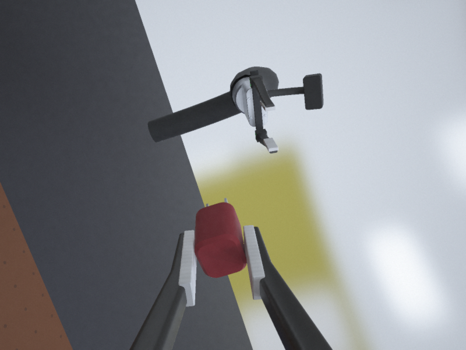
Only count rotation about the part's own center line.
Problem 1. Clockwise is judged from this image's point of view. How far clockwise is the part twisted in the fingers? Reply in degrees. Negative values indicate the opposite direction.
-15

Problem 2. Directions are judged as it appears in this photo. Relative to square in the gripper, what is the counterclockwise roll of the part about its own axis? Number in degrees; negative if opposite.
15

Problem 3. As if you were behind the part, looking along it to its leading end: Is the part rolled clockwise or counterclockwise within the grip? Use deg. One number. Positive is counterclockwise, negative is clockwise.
15
